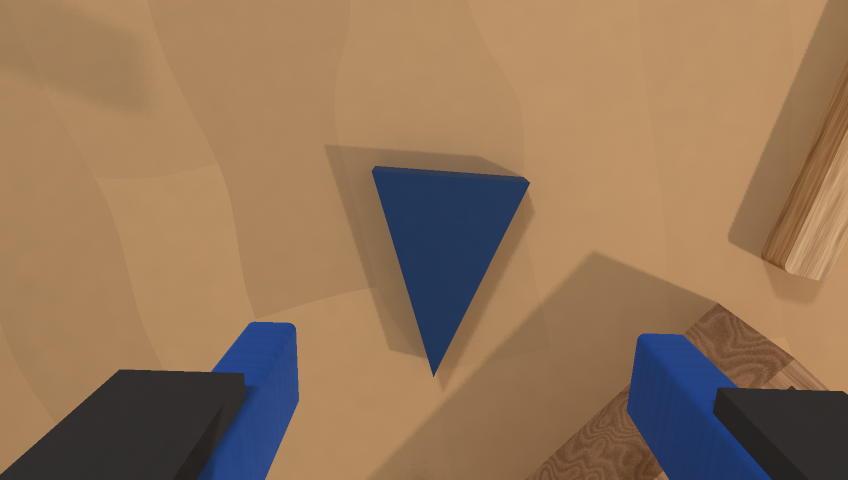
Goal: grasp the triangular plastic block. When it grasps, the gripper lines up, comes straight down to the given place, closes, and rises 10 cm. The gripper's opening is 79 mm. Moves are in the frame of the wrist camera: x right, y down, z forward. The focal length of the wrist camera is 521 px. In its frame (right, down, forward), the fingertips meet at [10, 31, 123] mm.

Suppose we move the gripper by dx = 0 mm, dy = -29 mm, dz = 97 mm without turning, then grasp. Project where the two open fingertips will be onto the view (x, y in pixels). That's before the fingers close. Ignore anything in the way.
[352, 240] and [539, 245]

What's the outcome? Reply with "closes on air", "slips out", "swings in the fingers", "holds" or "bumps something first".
holds
